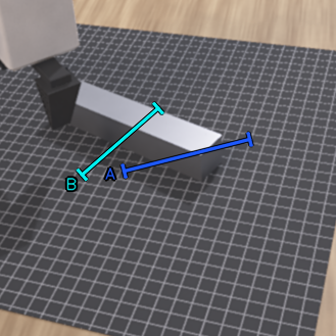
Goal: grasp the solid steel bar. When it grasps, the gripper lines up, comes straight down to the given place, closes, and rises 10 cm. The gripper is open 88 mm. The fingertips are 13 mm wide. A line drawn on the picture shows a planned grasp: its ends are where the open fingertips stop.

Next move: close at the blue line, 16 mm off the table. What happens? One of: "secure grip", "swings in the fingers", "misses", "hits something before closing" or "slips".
swings in the fingers
